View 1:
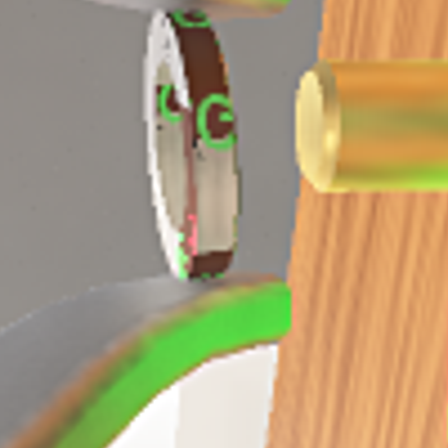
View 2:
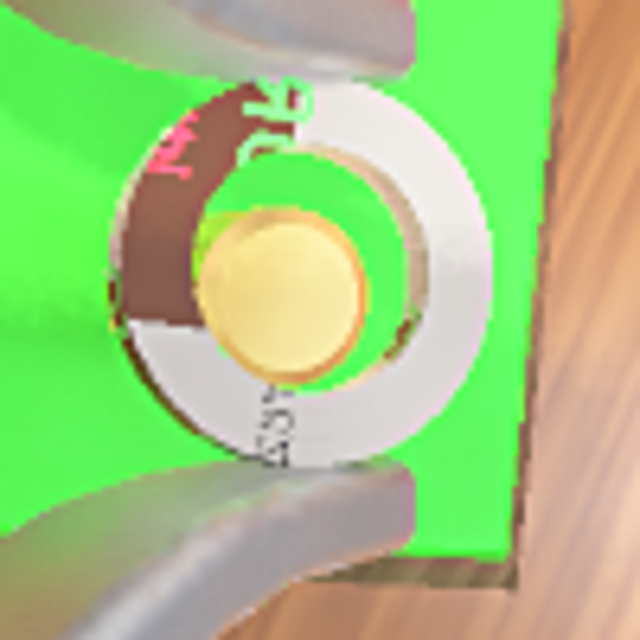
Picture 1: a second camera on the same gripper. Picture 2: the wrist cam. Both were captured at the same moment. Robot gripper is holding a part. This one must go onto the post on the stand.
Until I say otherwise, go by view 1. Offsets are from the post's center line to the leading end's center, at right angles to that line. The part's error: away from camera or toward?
Toward the camera.
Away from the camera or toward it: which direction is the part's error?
Toward the camera.
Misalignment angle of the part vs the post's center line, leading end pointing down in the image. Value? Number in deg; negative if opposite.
-4.8
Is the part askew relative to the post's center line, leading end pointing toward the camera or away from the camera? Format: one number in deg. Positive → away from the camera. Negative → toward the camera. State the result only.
0.2
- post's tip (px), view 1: (308, 125)
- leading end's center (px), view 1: (208, 143)
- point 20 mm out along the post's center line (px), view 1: (123, 124)
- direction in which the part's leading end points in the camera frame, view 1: [0.96, -0.08, 0.27]
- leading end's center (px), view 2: (295, 273)
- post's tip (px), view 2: (289, 297)
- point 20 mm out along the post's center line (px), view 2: (385, 301)
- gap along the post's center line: 12 mm
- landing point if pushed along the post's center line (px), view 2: (245, 273)
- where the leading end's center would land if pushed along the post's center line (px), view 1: (318, 143)
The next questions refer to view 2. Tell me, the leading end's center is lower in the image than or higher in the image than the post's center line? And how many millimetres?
higher, 2 mm
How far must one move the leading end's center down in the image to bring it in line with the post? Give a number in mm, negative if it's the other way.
2
